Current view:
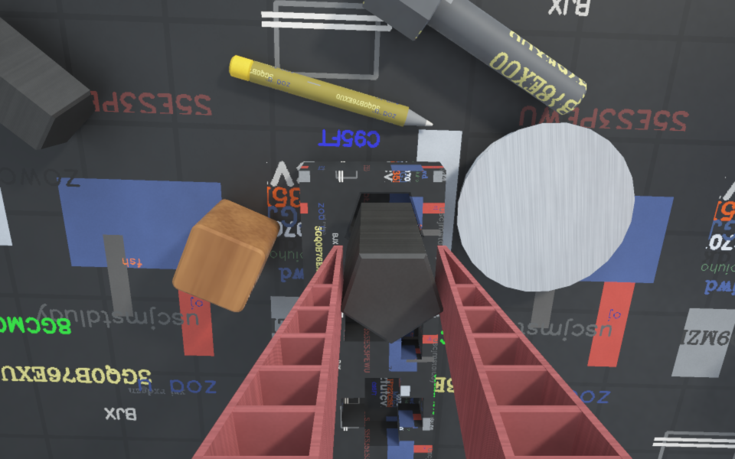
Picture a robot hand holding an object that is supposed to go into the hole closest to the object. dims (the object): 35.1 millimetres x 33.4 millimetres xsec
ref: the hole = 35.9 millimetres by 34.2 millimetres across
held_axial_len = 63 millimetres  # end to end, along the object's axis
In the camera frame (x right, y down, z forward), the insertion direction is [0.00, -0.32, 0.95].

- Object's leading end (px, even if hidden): (385, 233)
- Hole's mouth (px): (384, 225)
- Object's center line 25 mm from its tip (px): (387, 254)
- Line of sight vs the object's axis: 19°
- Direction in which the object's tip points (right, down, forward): [0.00, -0.32, 0.95]
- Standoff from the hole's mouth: 12.4 mm
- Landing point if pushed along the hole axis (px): (384, 225)
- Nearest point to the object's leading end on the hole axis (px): (385, 233)
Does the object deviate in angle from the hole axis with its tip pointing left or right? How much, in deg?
0°
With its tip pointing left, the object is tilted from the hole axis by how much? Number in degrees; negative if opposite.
0
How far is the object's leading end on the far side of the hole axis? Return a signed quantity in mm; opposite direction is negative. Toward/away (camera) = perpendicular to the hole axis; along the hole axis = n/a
0.0
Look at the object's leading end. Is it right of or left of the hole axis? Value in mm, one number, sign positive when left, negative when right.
0.0
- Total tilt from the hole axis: 0°
